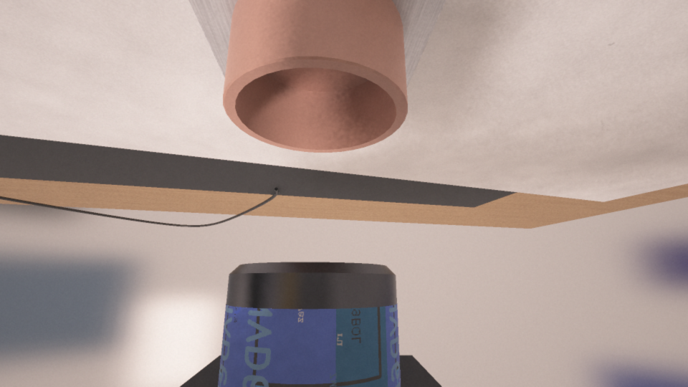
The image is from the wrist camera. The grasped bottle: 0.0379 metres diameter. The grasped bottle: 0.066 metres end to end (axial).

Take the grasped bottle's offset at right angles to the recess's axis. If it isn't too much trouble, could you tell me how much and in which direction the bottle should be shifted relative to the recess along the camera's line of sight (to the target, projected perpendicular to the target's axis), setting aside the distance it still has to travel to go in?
1.4 mm toward the camera
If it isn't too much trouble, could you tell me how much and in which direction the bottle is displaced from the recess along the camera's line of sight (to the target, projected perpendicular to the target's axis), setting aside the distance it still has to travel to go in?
1.4 mm away from the camera
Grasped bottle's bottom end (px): x=314, y=266
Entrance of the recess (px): x=317, y=118
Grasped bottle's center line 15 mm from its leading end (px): x=312, y=335
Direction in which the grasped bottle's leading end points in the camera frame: [0.00, -0.96, 0.27]
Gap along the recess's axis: 38.2 mm
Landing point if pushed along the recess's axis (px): x=317, y=120
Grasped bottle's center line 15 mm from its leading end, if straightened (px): x=312, y=335
